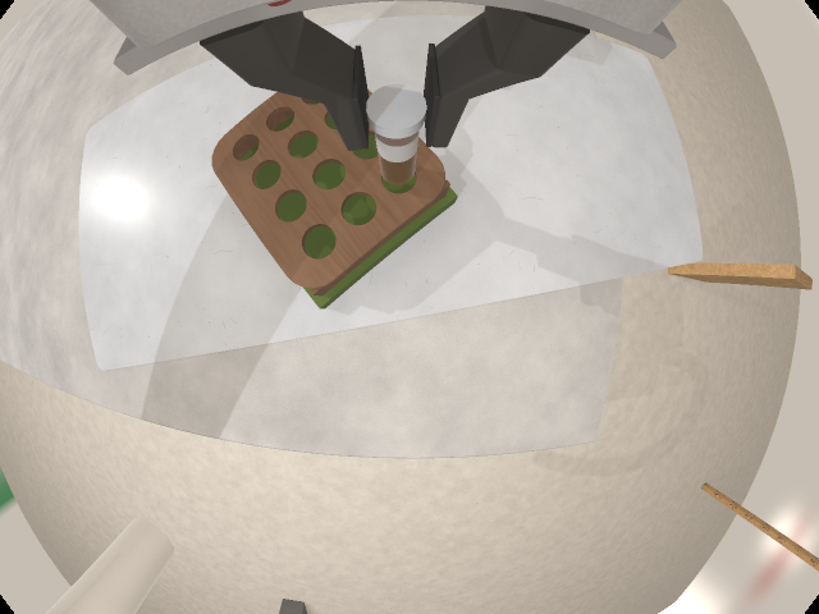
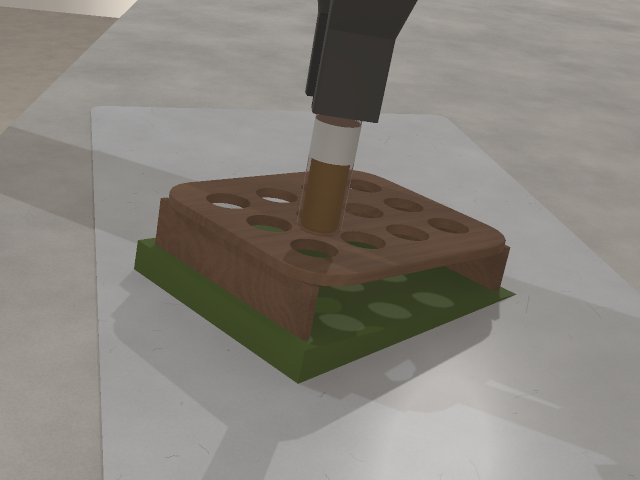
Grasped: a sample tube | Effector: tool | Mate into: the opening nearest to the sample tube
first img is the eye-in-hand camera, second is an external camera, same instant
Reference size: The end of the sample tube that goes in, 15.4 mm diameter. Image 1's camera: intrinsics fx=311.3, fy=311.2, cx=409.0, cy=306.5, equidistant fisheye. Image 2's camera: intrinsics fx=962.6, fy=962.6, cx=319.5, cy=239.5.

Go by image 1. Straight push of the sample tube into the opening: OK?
Yes. It's lined up and straight, so slide it straight in.
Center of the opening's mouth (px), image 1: (398, 177)
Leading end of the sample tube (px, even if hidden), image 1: (397, 171)
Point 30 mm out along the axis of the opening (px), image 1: (398, 148)
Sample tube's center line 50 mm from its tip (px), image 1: (396, 108)
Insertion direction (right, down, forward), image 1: [-0.02, -0.02, 1.00]
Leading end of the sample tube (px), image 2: (318, 229)
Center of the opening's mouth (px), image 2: (314, 248)
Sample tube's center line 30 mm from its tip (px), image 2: (334, 144)
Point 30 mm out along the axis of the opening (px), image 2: (329, 164)
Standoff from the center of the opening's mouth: 7.0 mm
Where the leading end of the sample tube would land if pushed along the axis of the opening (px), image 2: (315, 247)
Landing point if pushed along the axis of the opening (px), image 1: (398, 177)
